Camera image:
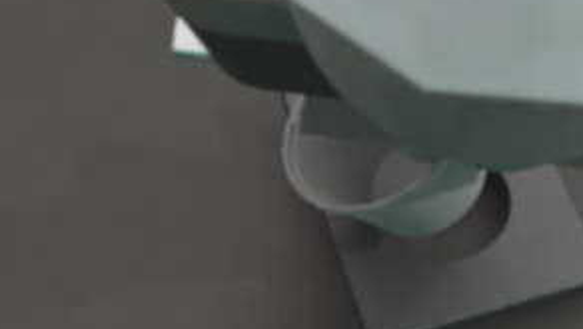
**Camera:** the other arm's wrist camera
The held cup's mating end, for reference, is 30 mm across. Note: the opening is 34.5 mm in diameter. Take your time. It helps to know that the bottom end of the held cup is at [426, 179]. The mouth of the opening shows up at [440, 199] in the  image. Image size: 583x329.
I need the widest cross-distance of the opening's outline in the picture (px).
143

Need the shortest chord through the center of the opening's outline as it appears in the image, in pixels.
119

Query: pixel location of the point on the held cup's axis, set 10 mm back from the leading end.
[408, 158]

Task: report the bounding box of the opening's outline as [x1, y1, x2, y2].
[369, 141, 511, 261]

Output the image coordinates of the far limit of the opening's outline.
[444, 141]

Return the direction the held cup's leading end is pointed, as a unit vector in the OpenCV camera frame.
[0.46, 0.48, 0.74]

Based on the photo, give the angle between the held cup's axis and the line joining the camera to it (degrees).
40.4

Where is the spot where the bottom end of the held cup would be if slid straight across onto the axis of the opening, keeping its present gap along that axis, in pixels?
[441, 183]

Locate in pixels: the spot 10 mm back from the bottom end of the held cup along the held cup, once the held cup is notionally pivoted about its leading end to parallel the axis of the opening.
[428, 156]

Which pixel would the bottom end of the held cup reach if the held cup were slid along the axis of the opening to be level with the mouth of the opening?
[425, 196]

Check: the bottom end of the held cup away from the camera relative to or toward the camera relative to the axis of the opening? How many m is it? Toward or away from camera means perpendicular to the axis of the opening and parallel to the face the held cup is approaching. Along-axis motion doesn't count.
0.0006 m away

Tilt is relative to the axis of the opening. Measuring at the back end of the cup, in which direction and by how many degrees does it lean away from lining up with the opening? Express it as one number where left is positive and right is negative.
+27.5°

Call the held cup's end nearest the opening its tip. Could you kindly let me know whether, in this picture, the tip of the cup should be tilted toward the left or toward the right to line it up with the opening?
The tip should be tilted toward the left.

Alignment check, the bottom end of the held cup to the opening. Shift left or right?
Right

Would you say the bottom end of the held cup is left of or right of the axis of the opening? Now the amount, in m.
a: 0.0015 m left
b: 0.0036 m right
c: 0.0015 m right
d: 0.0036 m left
d

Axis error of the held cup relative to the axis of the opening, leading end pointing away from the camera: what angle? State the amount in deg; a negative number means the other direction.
3.1

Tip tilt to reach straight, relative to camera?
3.1° toward the camera.
